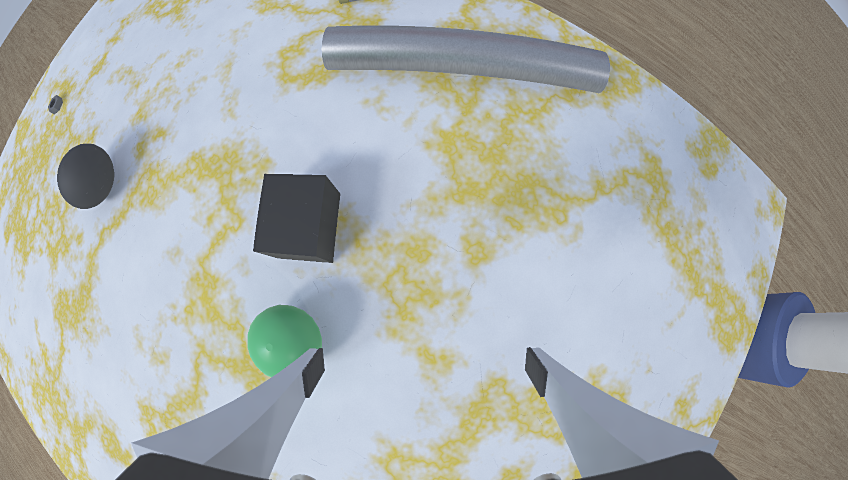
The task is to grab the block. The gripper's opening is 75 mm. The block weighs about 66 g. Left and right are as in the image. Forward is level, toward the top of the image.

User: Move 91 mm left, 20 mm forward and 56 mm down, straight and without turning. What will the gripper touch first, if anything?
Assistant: Nothing
